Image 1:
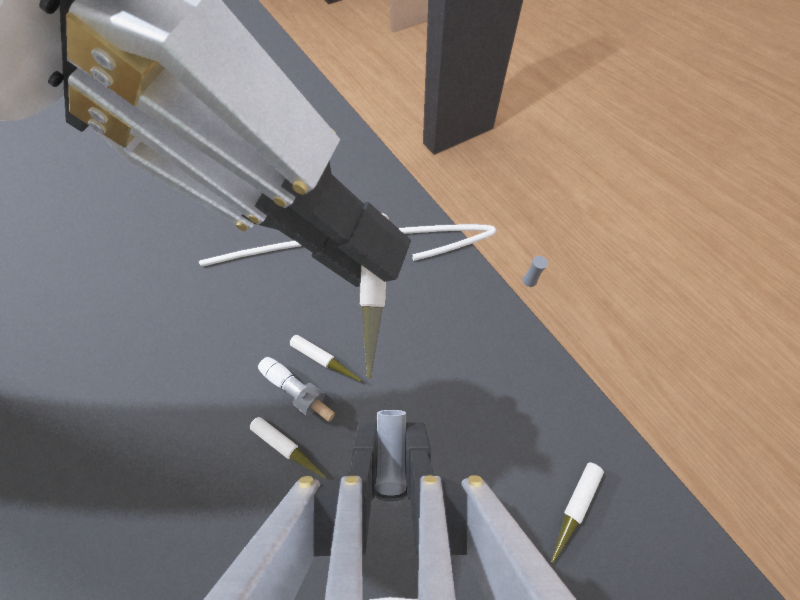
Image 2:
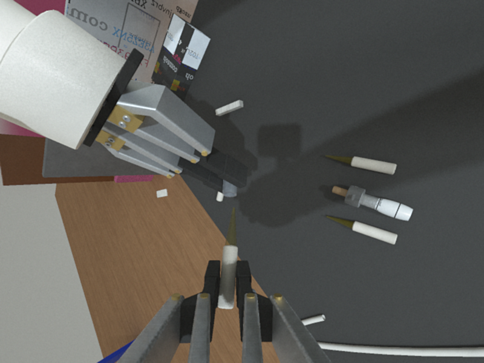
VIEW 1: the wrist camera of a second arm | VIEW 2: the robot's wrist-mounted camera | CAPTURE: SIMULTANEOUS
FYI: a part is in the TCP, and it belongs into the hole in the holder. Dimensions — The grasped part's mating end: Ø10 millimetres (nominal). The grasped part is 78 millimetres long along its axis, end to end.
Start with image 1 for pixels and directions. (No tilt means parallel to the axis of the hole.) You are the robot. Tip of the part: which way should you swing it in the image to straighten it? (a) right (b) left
a

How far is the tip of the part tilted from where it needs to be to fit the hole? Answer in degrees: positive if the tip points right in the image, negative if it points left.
-2°

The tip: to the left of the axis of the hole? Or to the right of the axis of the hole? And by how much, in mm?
11.0 mm left

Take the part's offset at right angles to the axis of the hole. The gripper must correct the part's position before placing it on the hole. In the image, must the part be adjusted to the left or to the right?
To the right

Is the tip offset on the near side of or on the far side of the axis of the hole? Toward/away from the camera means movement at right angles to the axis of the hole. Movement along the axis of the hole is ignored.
near side

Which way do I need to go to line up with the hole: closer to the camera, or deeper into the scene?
Deeper into the scene.

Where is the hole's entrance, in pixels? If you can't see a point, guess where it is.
(391, 412)

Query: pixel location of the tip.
(368, 377)

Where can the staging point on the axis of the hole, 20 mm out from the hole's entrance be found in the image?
(391, 370)

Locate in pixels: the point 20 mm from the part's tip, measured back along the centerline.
(370, 335)

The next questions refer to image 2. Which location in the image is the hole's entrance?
(229, 194)

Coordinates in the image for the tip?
(234, 207)

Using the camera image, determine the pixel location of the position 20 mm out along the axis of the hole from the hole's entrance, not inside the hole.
(228, 214)

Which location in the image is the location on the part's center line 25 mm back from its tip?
(231, 235)

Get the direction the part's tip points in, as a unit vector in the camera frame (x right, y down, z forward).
[0.06, -0.90, 0.43]

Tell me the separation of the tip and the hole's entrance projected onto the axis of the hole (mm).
16.8

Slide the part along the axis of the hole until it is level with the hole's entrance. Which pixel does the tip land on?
(234, 190)

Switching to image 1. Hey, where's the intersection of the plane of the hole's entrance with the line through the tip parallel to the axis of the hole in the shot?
(368, 414)

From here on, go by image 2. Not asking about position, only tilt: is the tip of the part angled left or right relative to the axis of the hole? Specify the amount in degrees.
3 degrees right

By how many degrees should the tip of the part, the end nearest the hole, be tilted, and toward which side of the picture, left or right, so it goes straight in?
3° to the left
